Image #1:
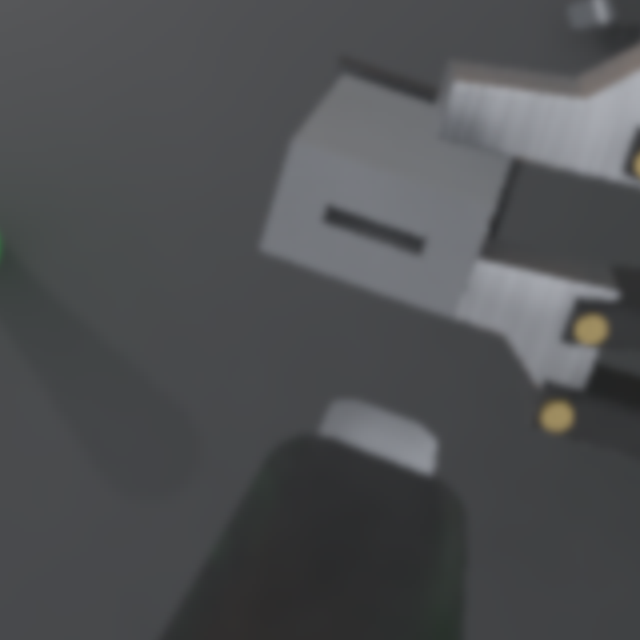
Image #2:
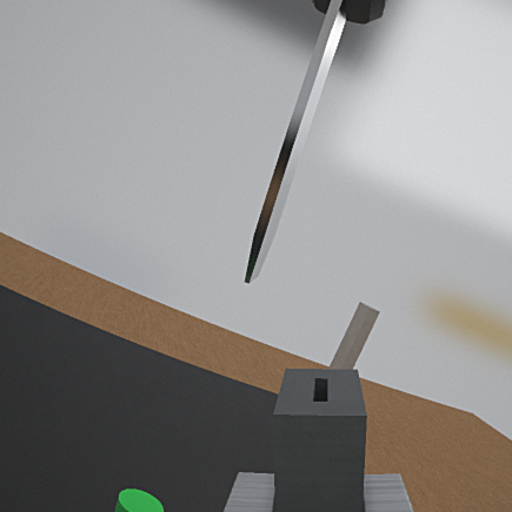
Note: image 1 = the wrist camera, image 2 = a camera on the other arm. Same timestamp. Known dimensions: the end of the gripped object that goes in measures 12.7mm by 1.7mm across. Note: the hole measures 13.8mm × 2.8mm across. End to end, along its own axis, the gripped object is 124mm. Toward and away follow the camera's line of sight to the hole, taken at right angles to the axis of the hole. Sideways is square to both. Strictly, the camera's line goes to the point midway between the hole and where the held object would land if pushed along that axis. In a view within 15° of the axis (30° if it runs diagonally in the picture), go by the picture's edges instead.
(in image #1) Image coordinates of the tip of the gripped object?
[385, 415]
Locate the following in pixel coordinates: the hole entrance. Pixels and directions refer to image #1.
[374, 230]
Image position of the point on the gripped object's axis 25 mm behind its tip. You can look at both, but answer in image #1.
[372, 461]
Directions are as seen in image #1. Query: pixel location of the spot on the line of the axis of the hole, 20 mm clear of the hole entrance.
[341, 290]
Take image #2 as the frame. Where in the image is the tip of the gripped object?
[251, 279]
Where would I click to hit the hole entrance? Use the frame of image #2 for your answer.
[320, 389]
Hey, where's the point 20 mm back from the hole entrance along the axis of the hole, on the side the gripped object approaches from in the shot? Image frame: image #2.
[322, 290]
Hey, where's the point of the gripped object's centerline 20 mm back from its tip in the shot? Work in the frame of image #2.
[286, 167]
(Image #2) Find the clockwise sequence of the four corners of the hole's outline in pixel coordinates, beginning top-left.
[314, 378], [327, 378], [328, 401], [313, 401]
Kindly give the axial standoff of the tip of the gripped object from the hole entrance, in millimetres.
23.4
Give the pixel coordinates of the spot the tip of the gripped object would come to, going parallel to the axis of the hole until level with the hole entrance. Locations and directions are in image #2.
[253, 405]
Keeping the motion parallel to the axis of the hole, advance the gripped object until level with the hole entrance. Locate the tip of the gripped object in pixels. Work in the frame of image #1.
[419, 335]
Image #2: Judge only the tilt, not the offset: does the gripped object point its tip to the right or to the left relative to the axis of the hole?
left
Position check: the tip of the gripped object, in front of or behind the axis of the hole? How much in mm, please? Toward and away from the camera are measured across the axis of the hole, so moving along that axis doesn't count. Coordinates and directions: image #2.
9.1 mm in front
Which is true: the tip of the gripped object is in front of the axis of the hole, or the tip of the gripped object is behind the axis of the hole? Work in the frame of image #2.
in front
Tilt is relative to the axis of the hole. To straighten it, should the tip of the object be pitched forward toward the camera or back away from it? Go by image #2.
The tip should be pitched forward toward the camera.
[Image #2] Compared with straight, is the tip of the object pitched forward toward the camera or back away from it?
The tip is pitched back away from the camera.
